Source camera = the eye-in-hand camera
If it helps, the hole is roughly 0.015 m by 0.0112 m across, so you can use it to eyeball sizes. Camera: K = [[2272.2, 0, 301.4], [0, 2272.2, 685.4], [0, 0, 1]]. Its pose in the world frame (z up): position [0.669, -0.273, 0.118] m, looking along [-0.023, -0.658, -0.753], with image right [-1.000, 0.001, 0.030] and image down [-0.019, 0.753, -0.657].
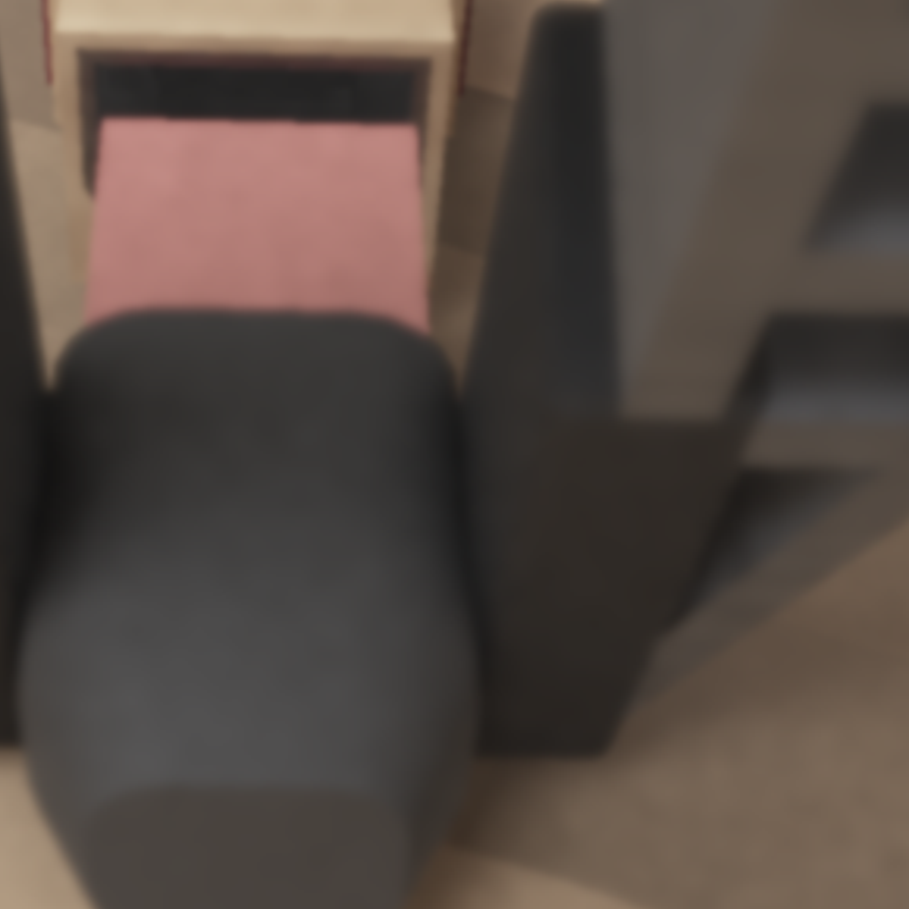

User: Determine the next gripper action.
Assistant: It's lined up and straight, so push it straight in.
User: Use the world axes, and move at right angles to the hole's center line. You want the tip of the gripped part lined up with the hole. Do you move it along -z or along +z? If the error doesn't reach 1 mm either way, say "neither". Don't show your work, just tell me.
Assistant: neither
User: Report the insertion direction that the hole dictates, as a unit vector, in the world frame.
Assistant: [0.00, -1.00, 0.00]
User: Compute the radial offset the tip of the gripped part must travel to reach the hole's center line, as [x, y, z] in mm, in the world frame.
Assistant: [0.3, 0.0, 0.0]
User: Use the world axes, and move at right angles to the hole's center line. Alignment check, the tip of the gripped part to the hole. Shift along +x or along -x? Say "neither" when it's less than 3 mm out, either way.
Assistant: neither
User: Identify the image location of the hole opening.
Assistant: x=252, y=166
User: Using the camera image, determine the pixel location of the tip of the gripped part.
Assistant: x=258, y=214
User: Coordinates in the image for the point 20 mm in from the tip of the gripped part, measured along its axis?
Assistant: x=252, y=511
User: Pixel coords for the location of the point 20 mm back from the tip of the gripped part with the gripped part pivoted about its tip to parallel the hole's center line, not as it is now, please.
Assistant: x=252, y=511
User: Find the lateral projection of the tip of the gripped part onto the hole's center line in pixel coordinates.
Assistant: x=251, y=214
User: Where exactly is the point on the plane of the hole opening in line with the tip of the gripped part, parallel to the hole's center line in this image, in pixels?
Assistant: x=259, y=166
